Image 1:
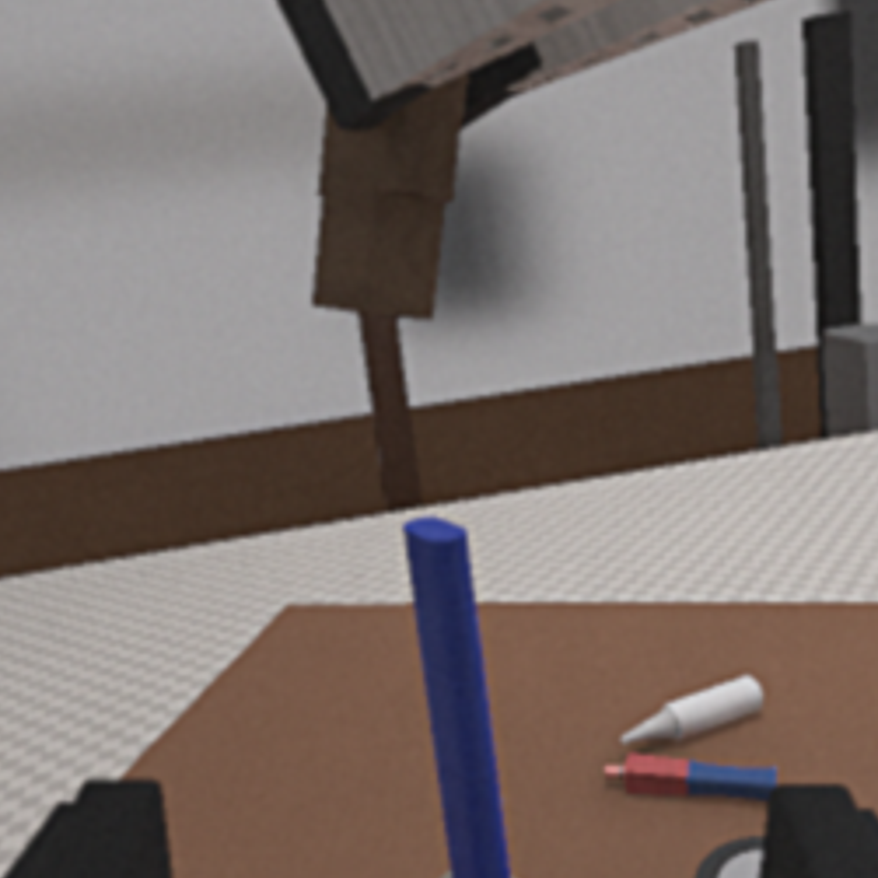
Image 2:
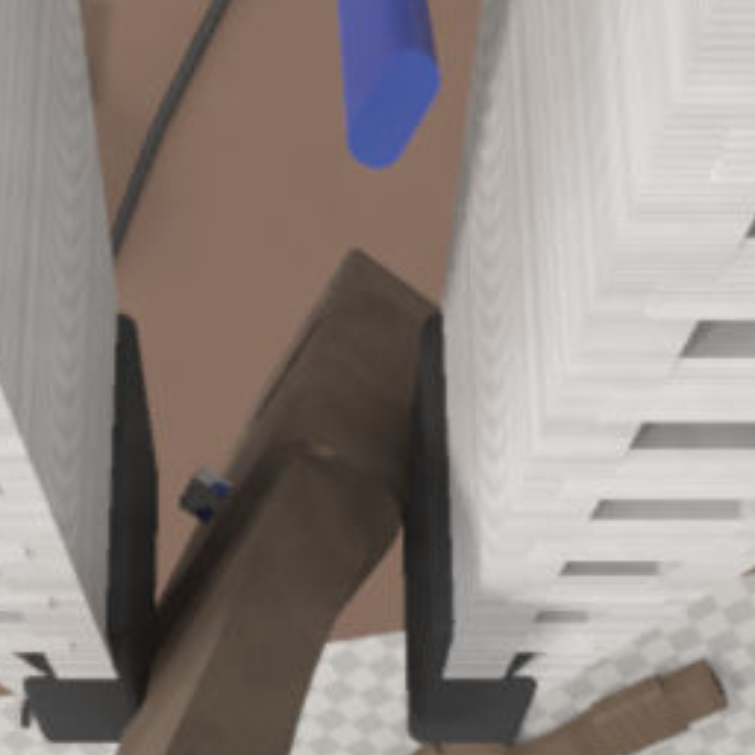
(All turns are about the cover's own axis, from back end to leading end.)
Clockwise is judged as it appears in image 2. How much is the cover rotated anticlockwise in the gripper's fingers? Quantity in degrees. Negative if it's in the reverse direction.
-31.0
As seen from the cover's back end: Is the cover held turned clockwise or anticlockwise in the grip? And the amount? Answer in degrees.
31.0° clockwise
